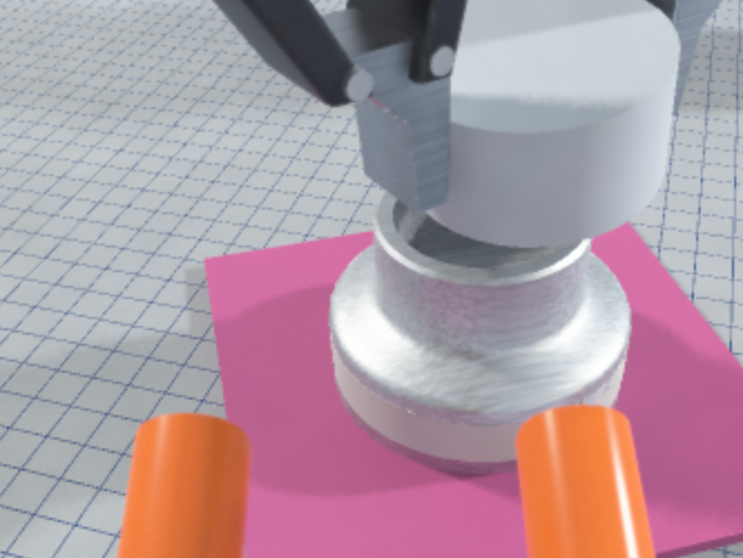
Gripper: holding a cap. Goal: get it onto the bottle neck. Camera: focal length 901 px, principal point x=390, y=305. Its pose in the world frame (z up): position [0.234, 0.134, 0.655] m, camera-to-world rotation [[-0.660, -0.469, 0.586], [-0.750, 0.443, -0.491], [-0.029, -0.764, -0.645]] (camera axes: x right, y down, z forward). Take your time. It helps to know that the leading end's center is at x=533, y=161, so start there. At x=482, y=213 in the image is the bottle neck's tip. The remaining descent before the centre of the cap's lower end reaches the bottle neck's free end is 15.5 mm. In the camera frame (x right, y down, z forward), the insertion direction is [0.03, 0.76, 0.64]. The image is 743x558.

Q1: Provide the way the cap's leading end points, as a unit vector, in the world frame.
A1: [0.03, -0.14, -0.99]
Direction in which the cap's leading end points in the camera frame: [0.12, 0.68, 0.72]
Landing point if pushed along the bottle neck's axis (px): x=527, y=224
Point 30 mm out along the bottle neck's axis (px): x=488, y=85

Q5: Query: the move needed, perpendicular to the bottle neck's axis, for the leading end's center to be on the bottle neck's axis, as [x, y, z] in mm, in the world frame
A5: [9.6, 3.9, 0.0]

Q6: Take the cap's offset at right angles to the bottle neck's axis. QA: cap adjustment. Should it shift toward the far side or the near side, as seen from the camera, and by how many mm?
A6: Far side, 3.4 mm

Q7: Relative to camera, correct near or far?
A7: Far
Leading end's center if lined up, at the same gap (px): x=485, y=150

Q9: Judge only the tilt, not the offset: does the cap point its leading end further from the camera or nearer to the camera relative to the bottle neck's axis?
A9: Further

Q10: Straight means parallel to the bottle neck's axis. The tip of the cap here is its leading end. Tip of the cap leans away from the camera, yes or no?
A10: Yes
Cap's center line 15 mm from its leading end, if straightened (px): x=538, y=92

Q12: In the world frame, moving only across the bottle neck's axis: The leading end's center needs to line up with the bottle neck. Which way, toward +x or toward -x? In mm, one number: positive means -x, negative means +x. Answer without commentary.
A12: -9.6
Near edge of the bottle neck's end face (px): x=475, y=278

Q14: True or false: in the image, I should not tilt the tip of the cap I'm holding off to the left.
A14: False

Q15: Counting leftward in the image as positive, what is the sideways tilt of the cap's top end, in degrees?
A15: 4°
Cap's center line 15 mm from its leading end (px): x=532, y=97

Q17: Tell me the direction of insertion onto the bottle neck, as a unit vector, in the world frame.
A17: [0.00, 0.00, -1.00]
